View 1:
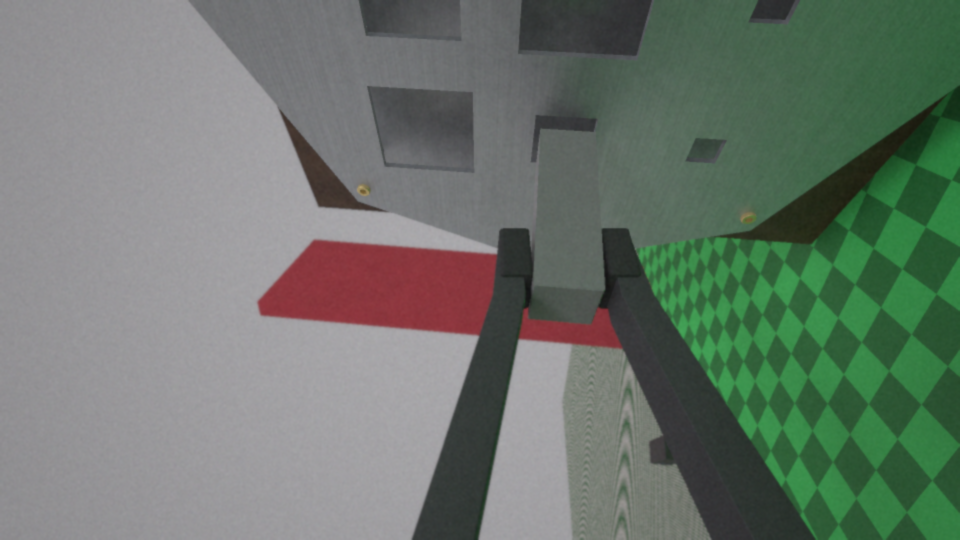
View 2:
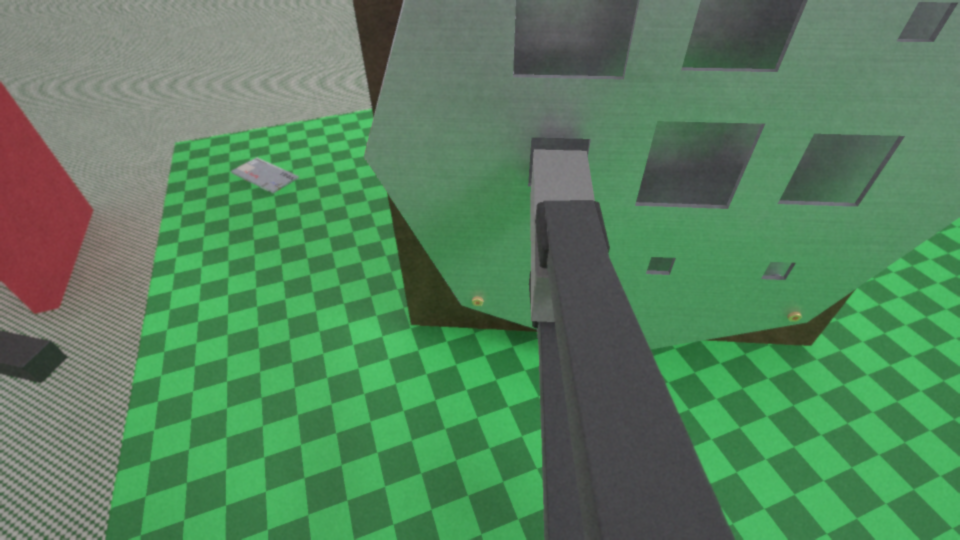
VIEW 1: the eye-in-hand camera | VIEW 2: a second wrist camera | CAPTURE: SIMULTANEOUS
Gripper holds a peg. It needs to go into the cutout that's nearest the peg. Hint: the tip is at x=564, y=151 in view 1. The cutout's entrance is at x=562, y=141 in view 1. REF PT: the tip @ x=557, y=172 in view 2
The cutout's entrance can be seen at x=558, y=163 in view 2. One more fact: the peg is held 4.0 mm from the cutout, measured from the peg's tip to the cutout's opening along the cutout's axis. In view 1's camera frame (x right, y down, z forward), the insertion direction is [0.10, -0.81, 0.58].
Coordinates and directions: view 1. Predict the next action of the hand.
It's lined up and straight, so guide it straight in.

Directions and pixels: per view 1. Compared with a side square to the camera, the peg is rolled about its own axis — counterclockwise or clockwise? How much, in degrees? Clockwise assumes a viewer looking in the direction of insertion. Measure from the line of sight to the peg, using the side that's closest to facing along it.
clockwise, 8 degrees

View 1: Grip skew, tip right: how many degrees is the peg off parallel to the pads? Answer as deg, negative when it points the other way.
6

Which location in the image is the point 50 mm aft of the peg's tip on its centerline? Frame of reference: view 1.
x=563, y=289

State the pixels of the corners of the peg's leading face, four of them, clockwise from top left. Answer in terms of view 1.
x=540, y=127, x=595, y=131, x=585, y=172, x=535, y=169

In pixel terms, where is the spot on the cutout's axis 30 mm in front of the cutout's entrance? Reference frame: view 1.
x=562, y=214

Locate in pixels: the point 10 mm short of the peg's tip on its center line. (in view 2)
x=558, y=190

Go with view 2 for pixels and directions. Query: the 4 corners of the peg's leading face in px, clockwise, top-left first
x=533, y=148, x=586, y=150, x=579, y=193, x=530, y=192

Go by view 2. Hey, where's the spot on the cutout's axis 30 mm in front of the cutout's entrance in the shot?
x=562, y=222

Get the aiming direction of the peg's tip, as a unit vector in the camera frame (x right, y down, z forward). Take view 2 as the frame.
[0.08, -0.70, 0.71]

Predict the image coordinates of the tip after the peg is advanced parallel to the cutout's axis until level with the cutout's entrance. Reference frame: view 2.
x=557, y=165

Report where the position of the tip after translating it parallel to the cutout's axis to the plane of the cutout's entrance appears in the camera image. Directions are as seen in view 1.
x=564, y=142
